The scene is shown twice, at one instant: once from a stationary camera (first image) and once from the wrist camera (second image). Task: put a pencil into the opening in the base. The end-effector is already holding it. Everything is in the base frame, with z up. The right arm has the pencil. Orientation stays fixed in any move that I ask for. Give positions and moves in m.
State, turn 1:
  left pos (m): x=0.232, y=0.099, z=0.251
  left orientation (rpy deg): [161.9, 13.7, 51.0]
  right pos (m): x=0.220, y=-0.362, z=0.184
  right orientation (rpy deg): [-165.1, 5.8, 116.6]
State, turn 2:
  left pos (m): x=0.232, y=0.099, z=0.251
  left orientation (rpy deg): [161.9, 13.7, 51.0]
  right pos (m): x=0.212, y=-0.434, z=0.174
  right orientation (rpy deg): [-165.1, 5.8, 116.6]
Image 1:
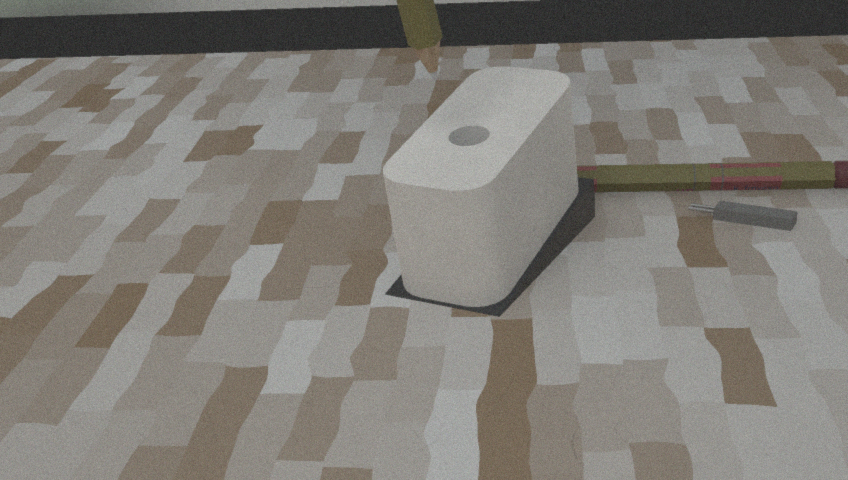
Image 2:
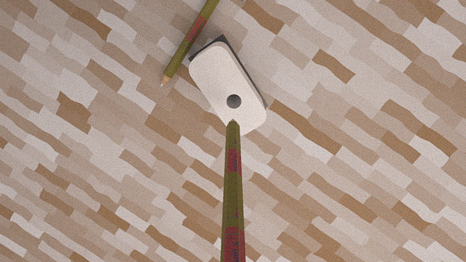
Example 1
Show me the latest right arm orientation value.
[-165.1, 5.8, 116.6]
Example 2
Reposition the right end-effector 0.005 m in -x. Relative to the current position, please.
x=-0.005, y=0.000, z=0.000
